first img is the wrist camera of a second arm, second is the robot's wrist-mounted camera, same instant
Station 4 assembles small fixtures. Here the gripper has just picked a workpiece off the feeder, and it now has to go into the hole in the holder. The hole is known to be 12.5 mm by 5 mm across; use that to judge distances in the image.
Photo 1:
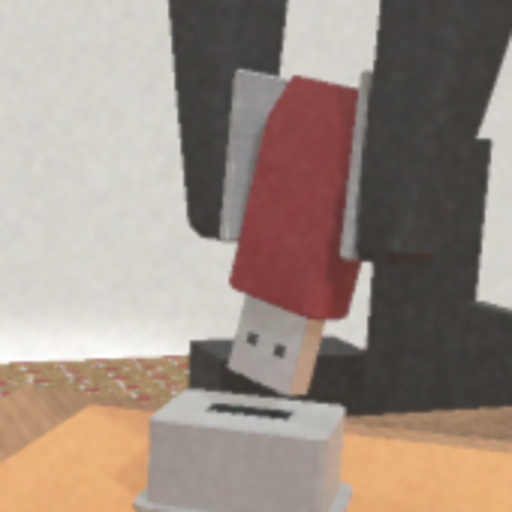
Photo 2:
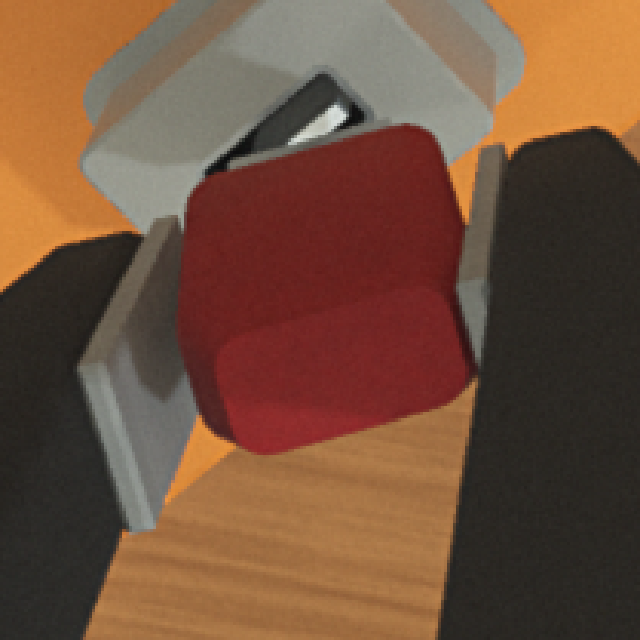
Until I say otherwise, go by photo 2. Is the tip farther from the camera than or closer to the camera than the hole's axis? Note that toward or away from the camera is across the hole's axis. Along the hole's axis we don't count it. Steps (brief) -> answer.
Photo 2: tip at (317, 167), hole at (284, 145)
Photo 1: tip at (266, 381), hole at (250, 411)
Let g be the gap along the axis, d the offset away from photo 2's camera, and s the offset to the right in photo 2
s ≈ 2.7 mm
In photo 2 it looks 0.8 mm out along the axis: 0.39 g + 0.92 d - 0.02 s = 0.8
In photo 1 it looks 4.5 mm out along the axis: 0.96 g - 0.09 d - 0.25 s = 4.5
Solving: g = 5.3 mm, d = -1.3 mm
Answer: closer
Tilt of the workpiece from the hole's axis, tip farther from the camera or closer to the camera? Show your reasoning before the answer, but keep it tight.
Tip at (317, 167)
30 mm back along its center line: (333, 298)
If it were straight, that would be at (267, 360)
The difference has a component of 73.4 px closer to the camera
At about 15.11 px/mm, that's 73.4 / 15.11 = 4.9 mm
Its back end leans asin(4.9 / 30) = 9° that way, so its tip points farther from the camera
Answer: farther
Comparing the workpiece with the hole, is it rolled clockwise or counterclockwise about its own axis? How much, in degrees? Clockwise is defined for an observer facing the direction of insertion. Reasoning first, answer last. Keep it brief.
Across its tip, its midline runs from (236, 189) to (398, 144)
Matched to the hole, that would run from (256, 223) to (379, 110)
So it's rolled about 28° clockwise
Answer: 28 degrees clockwise
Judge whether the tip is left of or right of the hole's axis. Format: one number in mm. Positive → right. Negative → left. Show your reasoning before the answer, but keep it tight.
Tip at (317, 167), hole at (284, 145)
Gap along the axis ≈ 5.2 mm
Pushed straight in, it lands at (324, 139)
Its miss has a component of 37.2 px right
Scale that way ≈ 13.65 px/mm
Offset = 37.2 / 13.65 = 2.7 mm
Answer: 2.7
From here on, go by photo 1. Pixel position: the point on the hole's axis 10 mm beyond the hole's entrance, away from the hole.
(253, 345)
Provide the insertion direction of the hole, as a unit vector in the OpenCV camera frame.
[-0.04, 0.97, 0.23]
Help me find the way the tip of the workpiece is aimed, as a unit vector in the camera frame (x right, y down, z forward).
[-0.22, 0.94, 0.26]
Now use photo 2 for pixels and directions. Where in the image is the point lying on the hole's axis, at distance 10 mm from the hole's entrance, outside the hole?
(268, 199)
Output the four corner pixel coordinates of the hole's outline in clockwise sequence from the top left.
(200, 173), (323, 69), (369, 117), (246, 220)
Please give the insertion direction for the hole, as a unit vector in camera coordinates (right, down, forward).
[-0.01, -0.33, 0.94]
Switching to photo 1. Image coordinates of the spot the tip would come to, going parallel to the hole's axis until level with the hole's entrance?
(264, 415)
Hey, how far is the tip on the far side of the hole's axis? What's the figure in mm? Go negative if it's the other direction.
-2.1
